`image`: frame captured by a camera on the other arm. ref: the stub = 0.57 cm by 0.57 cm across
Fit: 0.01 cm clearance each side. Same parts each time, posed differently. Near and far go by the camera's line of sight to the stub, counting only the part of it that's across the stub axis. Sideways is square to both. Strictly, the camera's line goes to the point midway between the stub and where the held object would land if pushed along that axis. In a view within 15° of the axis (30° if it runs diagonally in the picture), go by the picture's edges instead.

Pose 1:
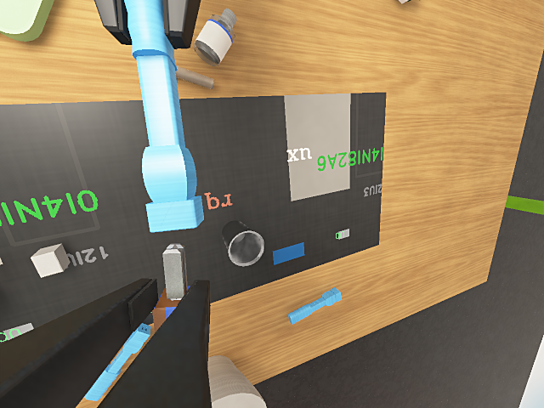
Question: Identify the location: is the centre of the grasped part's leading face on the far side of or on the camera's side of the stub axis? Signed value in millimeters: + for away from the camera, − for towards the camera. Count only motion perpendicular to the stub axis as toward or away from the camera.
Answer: 2.0
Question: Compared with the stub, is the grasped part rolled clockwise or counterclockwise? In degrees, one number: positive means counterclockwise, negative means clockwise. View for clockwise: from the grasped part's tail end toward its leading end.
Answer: 0
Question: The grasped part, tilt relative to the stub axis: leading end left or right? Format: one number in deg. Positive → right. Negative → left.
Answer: 3
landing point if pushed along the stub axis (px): (180, 243)
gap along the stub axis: 6.6 mm

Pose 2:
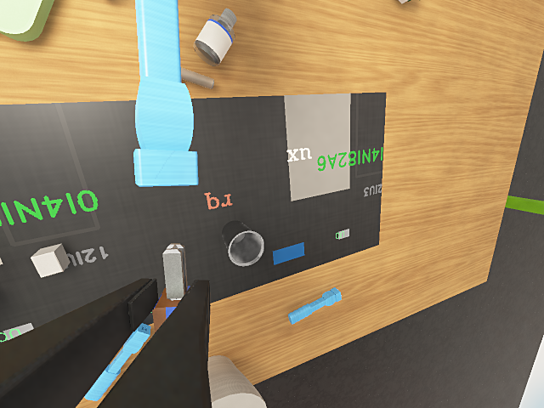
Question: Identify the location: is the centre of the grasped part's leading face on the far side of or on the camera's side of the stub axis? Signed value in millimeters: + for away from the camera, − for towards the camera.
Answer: -8.9
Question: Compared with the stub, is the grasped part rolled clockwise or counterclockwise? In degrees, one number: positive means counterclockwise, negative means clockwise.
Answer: 25
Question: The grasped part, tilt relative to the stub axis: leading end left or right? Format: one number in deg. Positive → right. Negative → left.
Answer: -2
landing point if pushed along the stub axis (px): (172, 257)
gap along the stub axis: 22.6 mm

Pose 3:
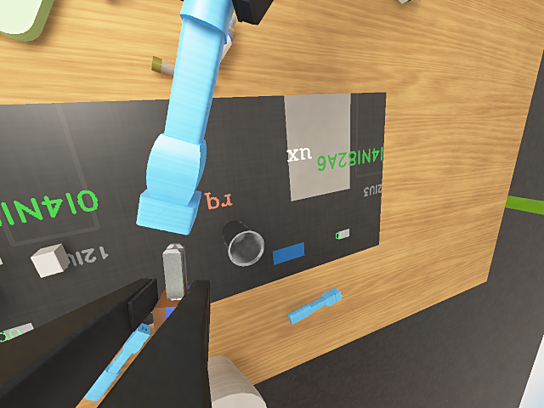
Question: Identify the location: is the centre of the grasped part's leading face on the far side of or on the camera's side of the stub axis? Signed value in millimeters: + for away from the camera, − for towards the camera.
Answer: -3.8
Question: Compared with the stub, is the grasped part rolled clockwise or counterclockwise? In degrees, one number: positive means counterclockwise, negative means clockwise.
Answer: 2
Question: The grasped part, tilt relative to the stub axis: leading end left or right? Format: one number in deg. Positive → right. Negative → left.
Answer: -13
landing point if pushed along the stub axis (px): (171, 251)
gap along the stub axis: 10.7 mm

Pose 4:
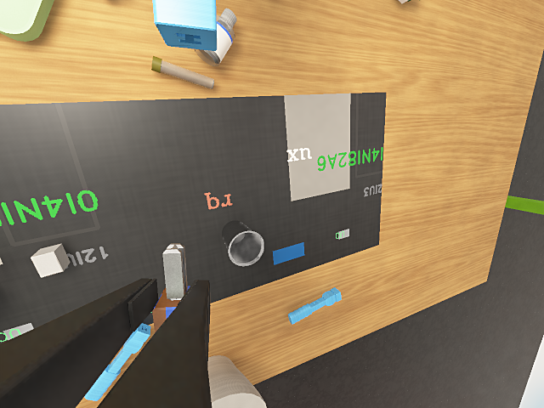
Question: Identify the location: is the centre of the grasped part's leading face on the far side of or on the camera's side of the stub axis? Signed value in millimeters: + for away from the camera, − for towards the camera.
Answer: -4.3
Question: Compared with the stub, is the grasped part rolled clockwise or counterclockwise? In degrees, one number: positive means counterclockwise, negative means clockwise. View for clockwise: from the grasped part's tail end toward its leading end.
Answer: 5
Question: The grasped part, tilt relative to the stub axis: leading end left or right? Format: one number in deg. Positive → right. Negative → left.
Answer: 0
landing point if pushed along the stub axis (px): (200, 248)
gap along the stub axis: 61.8 mm

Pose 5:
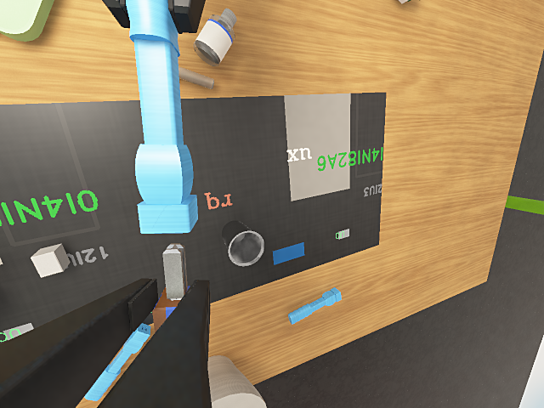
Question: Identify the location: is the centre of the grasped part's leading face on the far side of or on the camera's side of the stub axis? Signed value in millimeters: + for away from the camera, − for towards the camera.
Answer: 0.0
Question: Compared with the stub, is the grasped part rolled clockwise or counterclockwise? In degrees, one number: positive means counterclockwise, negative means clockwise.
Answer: 0
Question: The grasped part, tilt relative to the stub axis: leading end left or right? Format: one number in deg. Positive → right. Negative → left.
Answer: 0
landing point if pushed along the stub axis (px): (173, 246)
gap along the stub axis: 7.4 mm
